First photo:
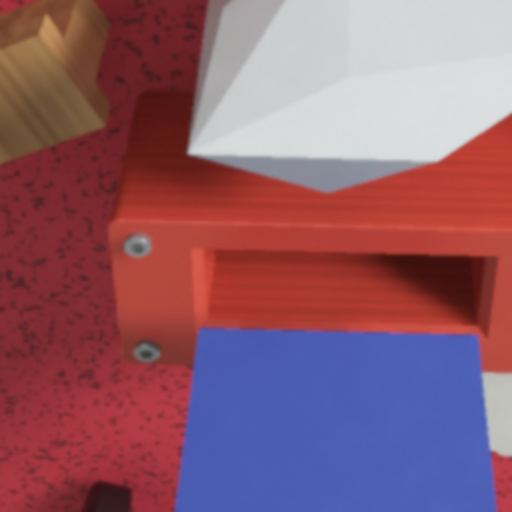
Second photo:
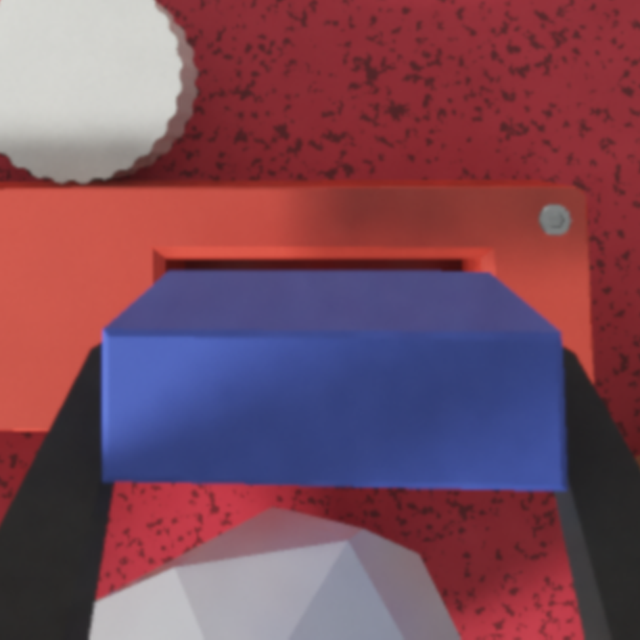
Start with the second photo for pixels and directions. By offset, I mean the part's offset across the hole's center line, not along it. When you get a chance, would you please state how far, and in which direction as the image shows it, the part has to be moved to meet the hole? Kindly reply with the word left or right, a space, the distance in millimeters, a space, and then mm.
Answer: left 0.9 mm
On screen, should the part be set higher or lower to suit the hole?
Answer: lower
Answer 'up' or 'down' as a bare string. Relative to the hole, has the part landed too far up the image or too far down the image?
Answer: up
